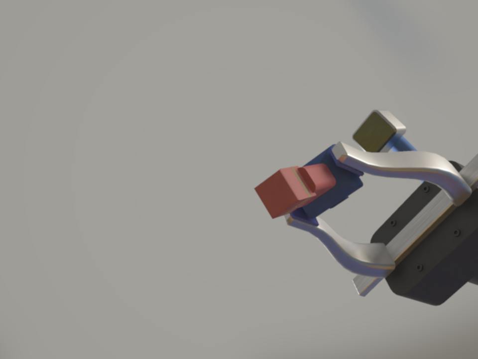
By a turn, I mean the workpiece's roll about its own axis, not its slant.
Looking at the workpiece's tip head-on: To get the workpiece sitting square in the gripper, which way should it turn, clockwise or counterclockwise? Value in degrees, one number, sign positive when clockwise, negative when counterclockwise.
-13.4
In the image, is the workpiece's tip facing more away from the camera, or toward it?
toward
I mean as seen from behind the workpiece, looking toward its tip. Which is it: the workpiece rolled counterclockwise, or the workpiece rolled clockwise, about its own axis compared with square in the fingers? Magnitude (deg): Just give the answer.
13.4° counterclockwise
